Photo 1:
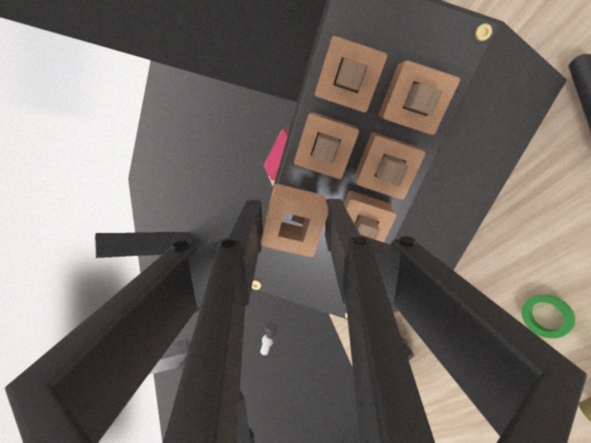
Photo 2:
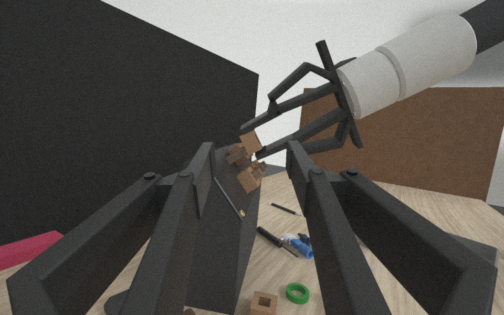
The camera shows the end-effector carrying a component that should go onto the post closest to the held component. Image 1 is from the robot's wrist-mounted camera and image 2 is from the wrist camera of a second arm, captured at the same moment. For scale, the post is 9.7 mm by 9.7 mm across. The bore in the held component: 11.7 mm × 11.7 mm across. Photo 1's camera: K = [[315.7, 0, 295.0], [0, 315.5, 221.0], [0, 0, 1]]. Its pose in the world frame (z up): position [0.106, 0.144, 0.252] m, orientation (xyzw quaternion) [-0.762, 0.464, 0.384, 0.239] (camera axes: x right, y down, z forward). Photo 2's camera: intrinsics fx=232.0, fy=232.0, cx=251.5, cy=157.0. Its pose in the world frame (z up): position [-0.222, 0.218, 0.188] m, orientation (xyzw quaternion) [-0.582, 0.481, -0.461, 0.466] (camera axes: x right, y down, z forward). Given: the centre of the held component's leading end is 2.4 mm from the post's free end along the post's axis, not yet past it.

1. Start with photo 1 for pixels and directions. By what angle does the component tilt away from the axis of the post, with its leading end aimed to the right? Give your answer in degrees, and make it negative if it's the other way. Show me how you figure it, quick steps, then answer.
Leading end at [293, 213]
10 mm back along its center line: [293, 221]
If it were straight, that would be at [291, 220]
The difference has a component of 2.8 px to the right
At about 2.22 px/mm, that's 2.8 / 2.22 = 1.3 mm
Its tail end leans asin(1.3 / 10) = 7° that way, so its leading end points to the left
=> -7

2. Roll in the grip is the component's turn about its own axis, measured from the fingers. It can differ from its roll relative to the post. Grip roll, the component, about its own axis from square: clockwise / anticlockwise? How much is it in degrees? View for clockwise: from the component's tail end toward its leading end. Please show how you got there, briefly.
Across its leading end, its midline runs from [268, 207] to [318, 219]
Square in the fingers, that would run from [267, 213] to [319, 212]
So it's rolled about 16° clockwise
=> clockwise, 16°

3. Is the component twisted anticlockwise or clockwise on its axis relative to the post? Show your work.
Across its leading end, its midline runs from [268, 207] to [318, 219]
Matched to the post, that would run from [268, 206] to [318, 219]
So it's rolled about 2° anticlockwise
=> anticlockwise

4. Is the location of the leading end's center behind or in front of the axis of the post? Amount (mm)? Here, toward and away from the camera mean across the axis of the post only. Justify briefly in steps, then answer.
Photo 1: leading end at [293, 213], post at [303, 215]
Photo 2: leading end at [245, 144], post at [246, 149]
Let g be the gap along the axis, d the offset away from photo 1's camera, and s the offset to the right in photo 1
s ≈ -4.7 mm
In photo 1 it looks 0.1 mm out along the axis: 0.36 g + 0.93 d + 0.04 s = 0.1
In photo 2 it looks 2.4 mm out along the axis: 0.98 g - 0.19 d + 0.01 s = 2.4
Solving: g = 2.4 mm, d = -0.6 mm
=> in front, 0.6 mm

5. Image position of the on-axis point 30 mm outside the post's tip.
[297, 241]

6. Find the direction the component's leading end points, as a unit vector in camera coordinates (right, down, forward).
[-0.01, -0.42, 0.91]

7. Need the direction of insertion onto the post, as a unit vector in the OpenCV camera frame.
[0.10, -0.37, 0.92]

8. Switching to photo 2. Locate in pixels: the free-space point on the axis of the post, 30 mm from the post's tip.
[266, 135]

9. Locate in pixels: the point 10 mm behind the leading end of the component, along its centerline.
[252, 141]

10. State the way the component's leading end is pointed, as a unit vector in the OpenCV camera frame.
[-0.88, 0.43, 0.19]

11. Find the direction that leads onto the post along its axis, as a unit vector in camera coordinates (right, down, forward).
[-0.82, 0.54, 0.19]

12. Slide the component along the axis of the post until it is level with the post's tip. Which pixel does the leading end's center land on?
[243, 145]

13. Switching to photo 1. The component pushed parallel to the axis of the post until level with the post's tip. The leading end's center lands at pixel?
[294, 211]

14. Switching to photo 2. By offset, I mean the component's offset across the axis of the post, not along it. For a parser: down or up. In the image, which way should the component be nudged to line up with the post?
down

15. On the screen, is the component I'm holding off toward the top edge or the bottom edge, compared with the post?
top
